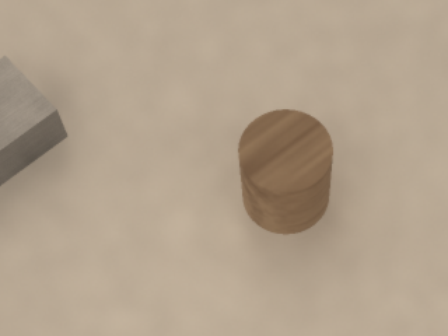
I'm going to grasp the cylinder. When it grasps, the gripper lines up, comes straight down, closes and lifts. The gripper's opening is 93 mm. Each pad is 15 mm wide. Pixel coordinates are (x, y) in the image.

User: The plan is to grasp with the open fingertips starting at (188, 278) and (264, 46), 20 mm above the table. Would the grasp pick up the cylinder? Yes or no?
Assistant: No
